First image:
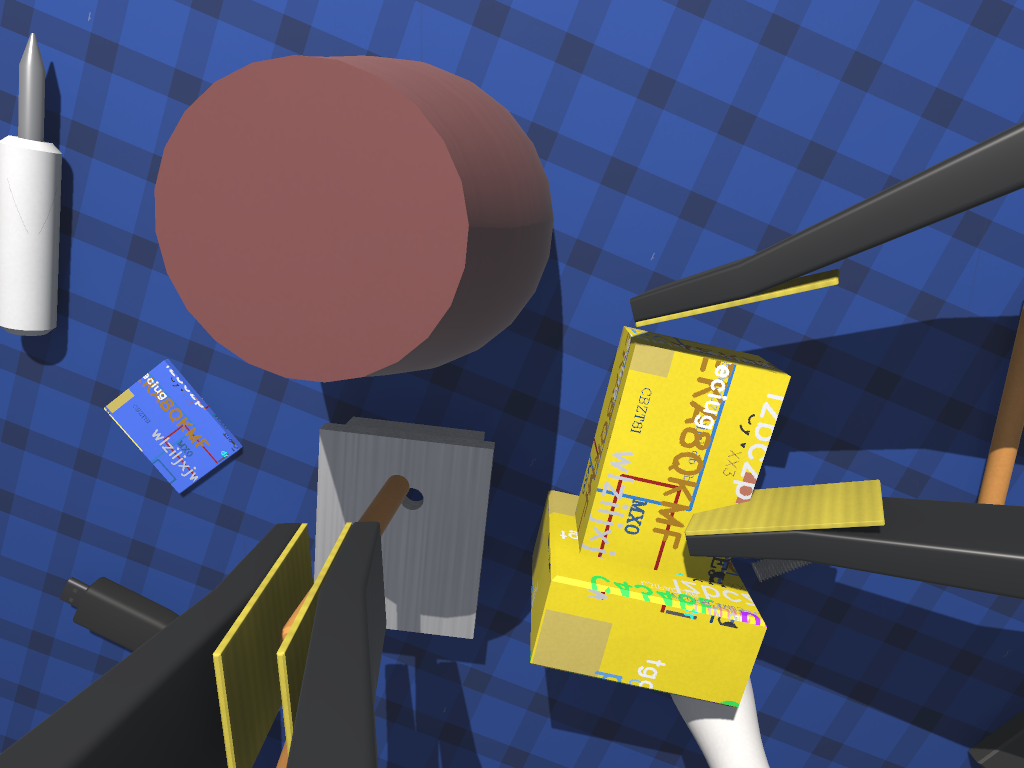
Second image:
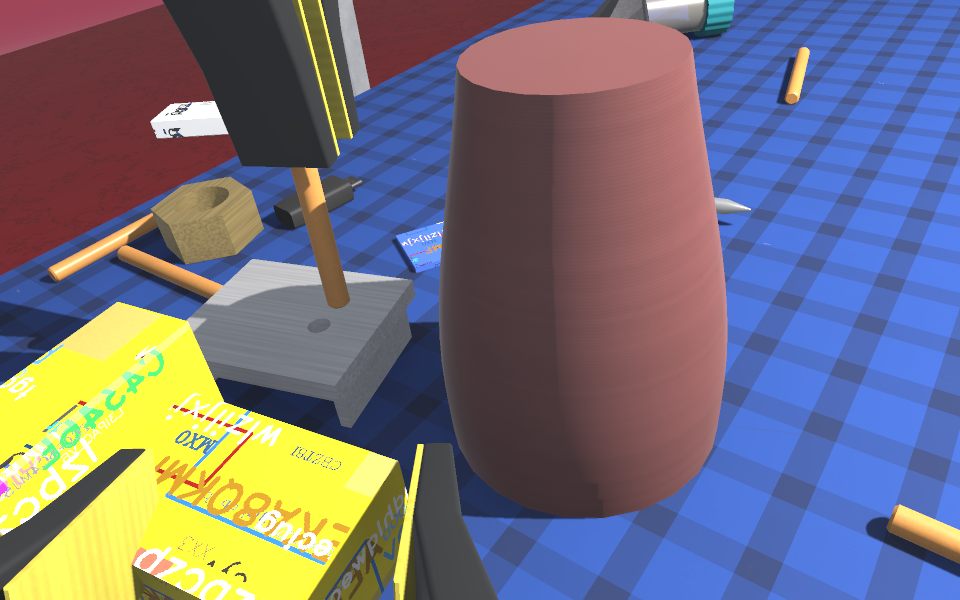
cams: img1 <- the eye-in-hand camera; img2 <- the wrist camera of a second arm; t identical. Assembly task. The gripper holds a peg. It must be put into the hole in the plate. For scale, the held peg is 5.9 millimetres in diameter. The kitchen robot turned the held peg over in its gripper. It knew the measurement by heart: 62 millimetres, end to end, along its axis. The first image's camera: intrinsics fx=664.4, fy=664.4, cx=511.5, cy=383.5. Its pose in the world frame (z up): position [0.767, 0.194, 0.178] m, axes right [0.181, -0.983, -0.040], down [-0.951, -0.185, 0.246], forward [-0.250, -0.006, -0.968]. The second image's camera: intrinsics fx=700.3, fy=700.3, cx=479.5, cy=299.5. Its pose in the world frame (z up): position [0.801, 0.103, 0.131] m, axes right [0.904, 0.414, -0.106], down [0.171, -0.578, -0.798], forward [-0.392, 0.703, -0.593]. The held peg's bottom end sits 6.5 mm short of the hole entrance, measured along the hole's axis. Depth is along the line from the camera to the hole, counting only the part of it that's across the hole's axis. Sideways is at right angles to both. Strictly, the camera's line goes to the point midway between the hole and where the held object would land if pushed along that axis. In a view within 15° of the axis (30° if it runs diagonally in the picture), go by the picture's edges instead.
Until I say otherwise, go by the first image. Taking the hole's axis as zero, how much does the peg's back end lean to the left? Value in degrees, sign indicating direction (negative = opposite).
3
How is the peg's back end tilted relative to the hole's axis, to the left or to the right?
left
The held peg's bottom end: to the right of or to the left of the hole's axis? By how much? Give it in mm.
left, 4.7 mm
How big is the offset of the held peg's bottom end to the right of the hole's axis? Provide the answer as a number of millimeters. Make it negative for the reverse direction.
-4.7
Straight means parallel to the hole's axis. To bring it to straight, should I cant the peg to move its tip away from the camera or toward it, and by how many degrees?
Tip away from the camera, 3°
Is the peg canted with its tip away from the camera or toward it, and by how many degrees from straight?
Tip toward the camera, 3°
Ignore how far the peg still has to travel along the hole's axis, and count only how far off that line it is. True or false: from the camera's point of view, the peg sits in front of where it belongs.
True
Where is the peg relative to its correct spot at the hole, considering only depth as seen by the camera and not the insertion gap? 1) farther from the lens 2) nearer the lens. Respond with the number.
2
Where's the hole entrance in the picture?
[411, 499]
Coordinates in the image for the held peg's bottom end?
[398, 484]
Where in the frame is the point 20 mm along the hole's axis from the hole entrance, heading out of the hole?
[395, 534]
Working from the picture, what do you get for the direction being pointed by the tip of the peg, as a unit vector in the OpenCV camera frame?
[0.11, -0.27, 0.96]
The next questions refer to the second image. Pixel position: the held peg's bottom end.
[339, 303]
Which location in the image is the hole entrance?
[319, 325]
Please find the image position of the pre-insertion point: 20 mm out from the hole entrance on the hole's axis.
[299, 263]
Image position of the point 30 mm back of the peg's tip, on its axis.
[311, 198]
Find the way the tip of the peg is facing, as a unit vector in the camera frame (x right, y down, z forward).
[0.11, 0.84, 0.54]
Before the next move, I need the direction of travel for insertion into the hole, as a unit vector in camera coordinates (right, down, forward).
[0.11, 0.80, 0.59]
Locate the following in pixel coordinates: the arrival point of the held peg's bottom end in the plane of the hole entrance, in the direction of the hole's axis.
[344, 322]
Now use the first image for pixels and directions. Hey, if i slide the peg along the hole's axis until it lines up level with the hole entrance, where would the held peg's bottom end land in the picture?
[403, 474]
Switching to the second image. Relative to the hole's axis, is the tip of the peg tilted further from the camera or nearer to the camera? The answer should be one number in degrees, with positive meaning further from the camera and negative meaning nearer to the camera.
-4
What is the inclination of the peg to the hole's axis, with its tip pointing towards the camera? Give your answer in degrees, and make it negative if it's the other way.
4
